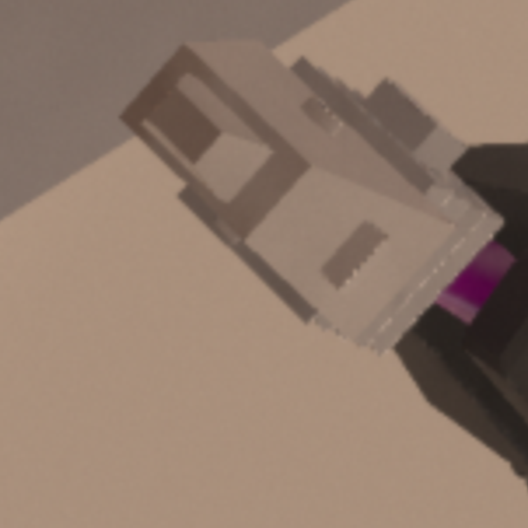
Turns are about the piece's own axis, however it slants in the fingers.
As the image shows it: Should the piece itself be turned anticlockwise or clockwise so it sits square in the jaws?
anticlockwise

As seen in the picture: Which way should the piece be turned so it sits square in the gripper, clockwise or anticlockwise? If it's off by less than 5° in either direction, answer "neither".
anticlockwise

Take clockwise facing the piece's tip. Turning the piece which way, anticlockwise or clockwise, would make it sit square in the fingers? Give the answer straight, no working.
anticlockwise

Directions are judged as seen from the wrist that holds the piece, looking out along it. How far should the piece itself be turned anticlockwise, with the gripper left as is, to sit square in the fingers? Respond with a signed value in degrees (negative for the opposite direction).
-8
